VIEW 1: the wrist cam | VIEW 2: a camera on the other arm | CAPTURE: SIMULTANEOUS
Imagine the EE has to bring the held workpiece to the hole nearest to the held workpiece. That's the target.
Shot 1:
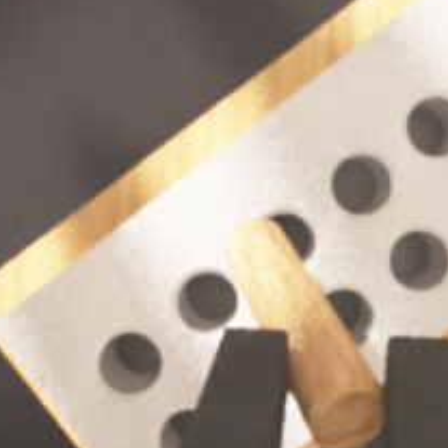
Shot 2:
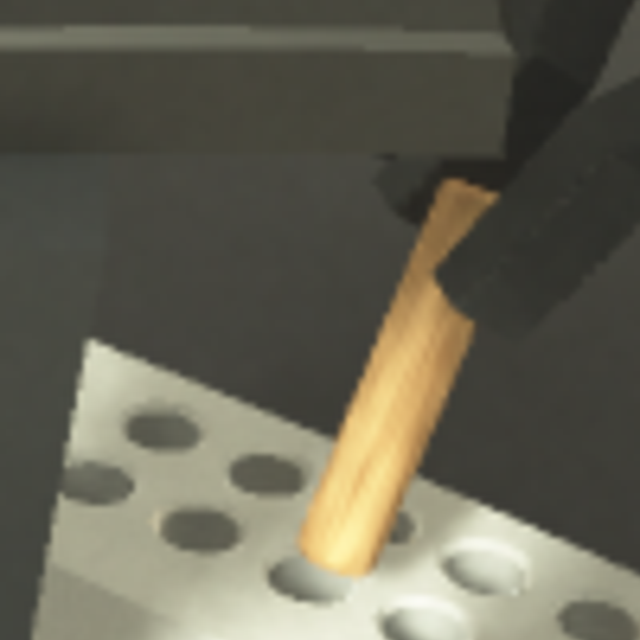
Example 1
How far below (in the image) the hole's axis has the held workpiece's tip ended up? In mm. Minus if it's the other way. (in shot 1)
0

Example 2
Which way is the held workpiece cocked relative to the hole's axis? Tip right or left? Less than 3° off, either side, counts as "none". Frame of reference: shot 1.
left

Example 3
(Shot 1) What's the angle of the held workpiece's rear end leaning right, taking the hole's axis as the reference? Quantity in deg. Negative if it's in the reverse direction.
14

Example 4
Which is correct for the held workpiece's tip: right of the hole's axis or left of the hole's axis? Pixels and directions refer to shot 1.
left

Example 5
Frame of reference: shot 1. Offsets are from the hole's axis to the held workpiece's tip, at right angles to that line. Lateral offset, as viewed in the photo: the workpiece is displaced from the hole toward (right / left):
Left

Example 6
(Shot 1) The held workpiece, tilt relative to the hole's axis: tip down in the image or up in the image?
up
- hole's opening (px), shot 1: (285, 243)
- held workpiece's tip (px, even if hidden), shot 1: (253, 244)
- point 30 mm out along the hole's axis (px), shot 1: (293, 255)
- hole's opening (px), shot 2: (311, 573)
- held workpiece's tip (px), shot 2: (331, 564)
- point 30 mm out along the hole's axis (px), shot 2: (348, 338)
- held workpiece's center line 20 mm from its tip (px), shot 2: (402, 392)
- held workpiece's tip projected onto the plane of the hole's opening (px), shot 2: (326, 598)
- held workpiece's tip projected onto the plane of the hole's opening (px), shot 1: (253, 242)

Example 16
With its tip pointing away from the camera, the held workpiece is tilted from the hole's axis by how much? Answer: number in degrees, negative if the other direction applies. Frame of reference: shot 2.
-23

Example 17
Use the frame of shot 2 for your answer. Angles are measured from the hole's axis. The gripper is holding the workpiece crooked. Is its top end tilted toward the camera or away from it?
away

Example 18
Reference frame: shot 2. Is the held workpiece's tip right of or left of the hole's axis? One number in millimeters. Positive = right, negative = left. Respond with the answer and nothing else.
2
